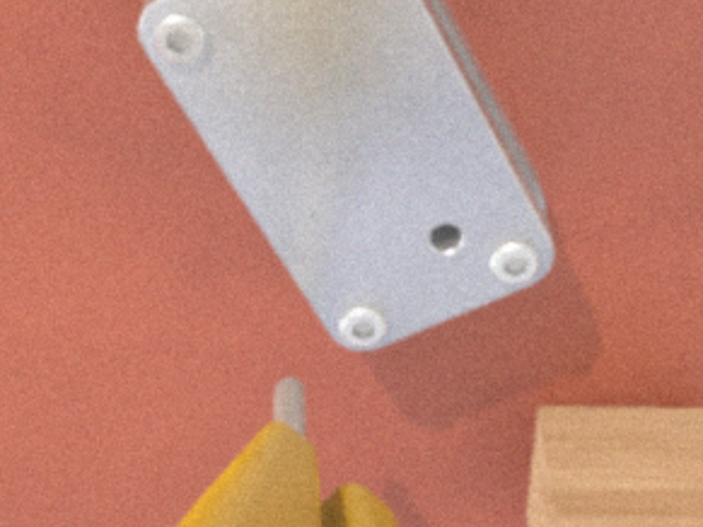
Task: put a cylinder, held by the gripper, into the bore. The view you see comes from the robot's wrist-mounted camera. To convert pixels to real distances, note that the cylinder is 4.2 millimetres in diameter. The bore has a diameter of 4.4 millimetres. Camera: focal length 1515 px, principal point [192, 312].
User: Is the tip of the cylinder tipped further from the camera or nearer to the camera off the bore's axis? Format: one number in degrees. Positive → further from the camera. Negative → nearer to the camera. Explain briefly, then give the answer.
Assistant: If it were straight, the cylinder would be seen about 38° from end-on
It's seen about 18° from end-on
Its tail end leans 38 - 18 = 20° nearer to the camera, so its tip points further from the camera
Answer: 20
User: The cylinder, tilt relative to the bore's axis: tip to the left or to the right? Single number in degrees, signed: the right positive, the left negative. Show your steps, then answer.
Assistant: Tip at [289, 390]
10 mm back along its center line: [289, 413]
If it were straight, that would be at [287, 435]
The difference has a component of 3.2 px to the right
At about 7.34 px/mm, that's 3.2 / 7.34 = 0.4 mm
Its tail end leans asin(0.4 / 10) = 2° that way, so its tip points to the left
Answer: -2
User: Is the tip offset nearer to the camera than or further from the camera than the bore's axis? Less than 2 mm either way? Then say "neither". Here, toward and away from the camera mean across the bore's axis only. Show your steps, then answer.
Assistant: Tip at [289, 390], bore at [445, 238]
Gap along the axis ≈ 8.2 mm
Pushed straight in, it lands at [291, 356]
Its miss has a component of 115.0 px further from the camera
Scale that way ≈ 5.81 px/mm
Offset = 115.0 / 5.81 = 19.8 mm
Answer: further
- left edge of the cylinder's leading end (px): [274, 391]
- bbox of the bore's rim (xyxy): [429, 225, 462, 252]
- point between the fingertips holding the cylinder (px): [294, 505]
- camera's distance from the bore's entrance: 21.2 cm
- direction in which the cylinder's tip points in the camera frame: [0.06, -0.26, 0.96]
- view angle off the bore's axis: 32°
